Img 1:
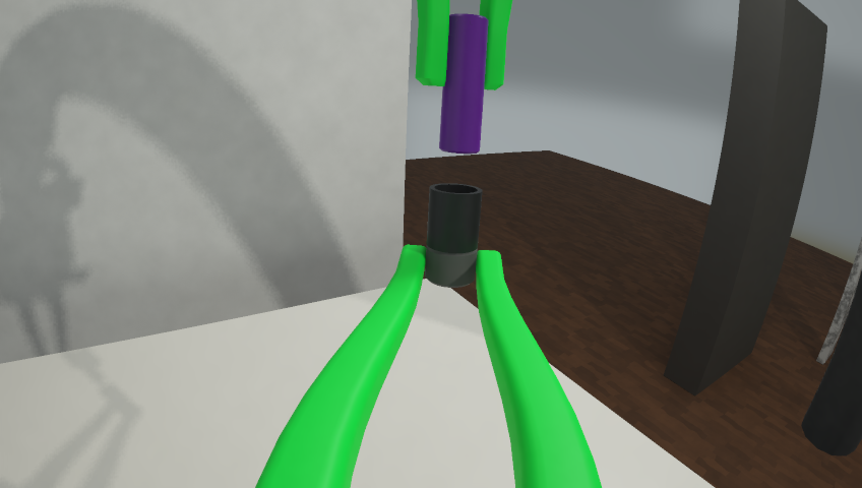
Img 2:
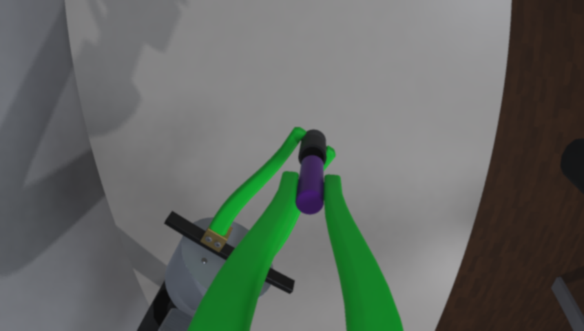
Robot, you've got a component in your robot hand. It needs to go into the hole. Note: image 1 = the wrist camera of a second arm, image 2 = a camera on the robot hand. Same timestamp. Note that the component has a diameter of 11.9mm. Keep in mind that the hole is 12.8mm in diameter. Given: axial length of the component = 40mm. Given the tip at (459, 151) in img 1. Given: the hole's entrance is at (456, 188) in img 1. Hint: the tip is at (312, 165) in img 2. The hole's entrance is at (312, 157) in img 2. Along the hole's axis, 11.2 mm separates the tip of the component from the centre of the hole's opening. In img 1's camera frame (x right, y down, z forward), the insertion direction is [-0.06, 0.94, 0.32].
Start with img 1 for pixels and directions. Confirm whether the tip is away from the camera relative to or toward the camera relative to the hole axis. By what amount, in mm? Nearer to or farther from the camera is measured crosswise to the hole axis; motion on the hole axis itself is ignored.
0.1 mm away
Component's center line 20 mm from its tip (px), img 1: (463, 83)
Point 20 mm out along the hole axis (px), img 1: (460, 121)
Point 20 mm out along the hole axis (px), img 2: (311, 172)
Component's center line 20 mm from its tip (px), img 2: (311, 182)
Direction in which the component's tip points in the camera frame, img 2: [0.08, -0.41, 0.91]
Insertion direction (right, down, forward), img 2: [0.08, -0.41, 0.91]
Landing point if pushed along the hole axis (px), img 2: (312, 157)
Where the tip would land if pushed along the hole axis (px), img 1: (456, 188)
